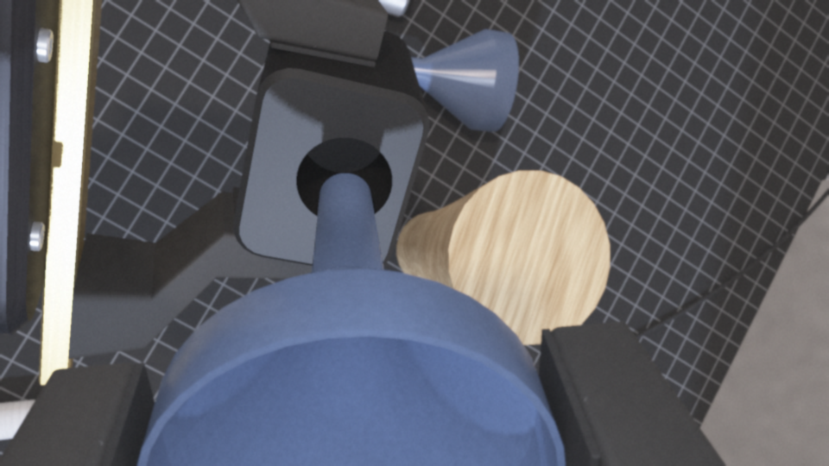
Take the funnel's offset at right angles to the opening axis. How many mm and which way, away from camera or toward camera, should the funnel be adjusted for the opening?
1.9 mm toward the camera.
